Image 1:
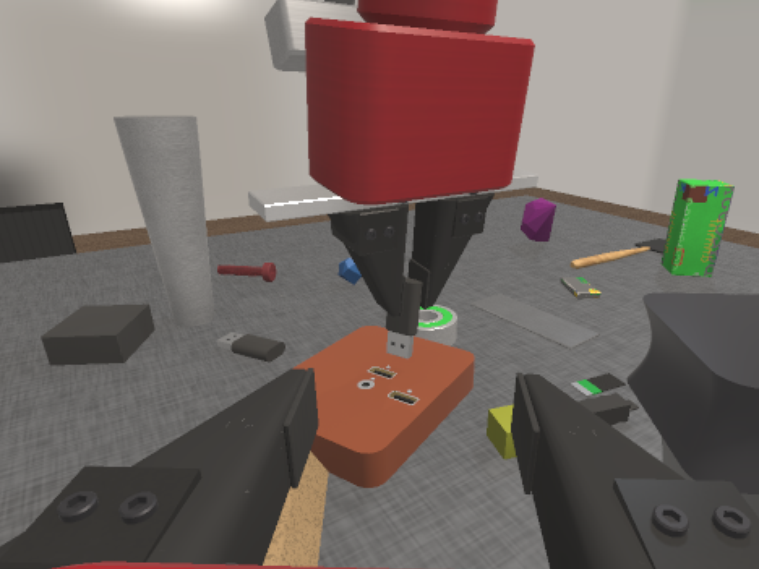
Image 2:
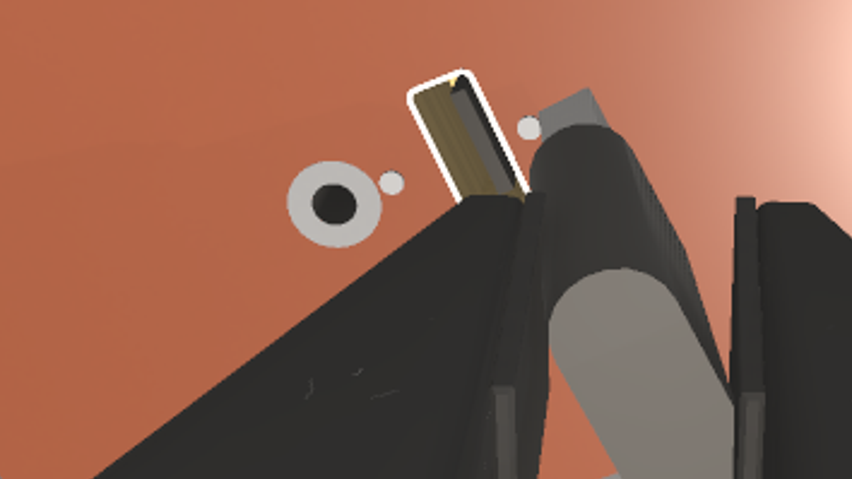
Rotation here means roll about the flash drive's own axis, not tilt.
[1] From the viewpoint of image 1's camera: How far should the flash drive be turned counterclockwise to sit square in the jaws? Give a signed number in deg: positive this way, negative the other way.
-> -26.9

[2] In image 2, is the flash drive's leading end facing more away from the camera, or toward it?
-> away

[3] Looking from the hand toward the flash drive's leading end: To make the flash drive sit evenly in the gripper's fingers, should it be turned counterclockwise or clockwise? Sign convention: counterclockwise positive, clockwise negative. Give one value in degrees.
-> -26.9

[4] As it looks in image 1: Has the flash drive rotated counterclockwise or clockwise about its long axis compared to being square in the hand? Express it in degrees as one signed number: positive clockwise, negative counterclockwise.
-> -26.9

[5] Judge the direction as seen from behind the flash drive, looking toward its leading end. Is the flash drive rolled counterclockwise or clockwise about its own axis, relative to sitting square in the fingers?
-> counterclockwise
